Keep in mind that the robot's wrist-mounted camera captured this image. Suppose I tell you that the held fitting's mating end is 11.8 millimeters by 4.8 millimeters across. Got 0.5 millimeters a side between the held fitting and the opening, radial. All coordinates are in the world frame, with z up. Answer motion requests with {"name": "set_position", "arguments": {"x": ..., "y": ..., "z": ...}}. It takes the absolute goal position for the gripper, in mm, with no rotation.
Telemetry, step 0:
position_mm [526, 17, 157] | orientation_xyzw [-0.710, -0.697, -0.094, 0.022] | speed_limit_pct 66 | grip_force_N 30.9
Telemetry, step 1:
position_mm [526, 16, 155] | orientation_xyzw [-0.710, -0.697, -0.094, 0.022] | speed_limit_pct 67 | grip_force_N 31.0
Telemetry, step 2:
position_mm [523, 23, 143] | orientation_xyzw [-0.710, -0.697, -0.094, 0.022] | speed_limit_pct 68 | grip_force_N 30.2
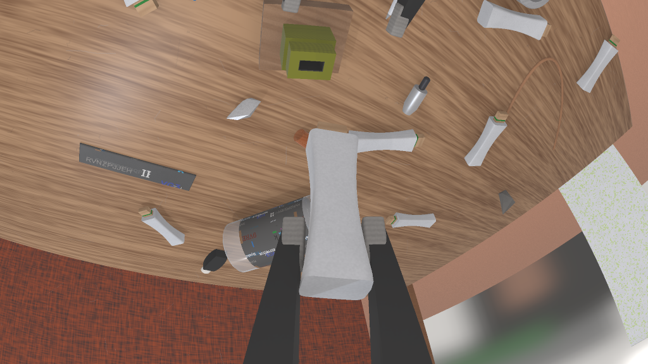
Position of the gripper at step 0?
[526, 17, 157]
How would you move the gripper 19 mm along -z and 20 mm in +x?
{"name": "set_position", "arguments": {"x": 543, "y": 23, "z": 124}}
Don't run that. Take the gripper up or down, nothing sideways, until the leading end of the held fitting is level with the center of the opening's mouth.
{"name": "set_position", "arguments": {"x": 523, "y": 23, "z": 89}}
